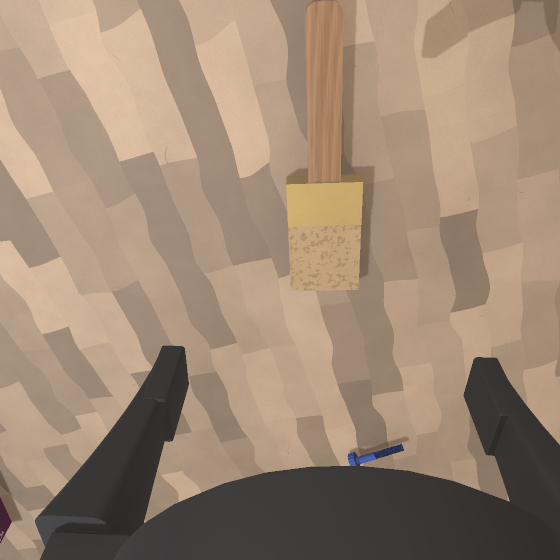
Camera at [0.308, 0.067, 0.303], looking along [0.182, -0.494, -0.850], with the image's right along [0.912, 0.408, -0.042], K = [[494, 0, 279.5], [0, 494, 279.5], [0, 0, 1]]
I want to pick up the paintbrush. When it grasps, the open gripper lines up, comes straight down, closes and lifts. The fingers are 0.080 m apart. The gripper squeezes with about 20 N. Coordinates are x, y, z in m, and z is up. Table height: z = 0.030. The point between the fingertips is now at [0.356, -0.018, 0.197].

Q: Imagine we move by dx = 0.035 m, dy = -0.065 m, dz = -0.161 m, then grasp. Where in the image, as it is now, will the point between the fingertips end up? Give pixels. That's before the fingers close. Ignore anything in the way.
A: [319, 287]

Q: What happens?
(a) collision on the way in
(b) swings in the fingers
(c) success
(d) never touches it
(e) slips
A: c

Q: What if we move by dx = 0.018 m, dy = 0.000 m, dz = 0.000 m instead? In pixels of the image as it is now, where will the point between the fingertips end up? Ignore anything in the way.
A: [380, 391]

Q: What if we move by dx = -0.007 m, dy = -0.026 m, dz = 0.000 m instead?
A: [268, 421]

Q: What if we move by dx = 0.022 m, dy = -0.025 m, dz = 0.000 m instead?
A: [354, 447]

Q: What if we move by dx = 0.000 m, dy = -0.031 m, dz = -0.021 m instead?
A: [284, 390]

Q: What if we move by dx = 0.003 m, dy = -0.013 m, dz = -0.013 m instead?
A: [314, 375]

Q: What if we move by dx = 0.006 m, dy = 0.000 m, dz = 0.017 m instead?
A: [350, 425]

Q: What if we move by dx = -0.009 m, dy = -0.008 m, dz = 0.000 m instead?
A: [286, 380]

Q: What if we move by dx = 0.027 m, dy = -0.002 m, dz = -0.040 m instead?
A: [385, 324]
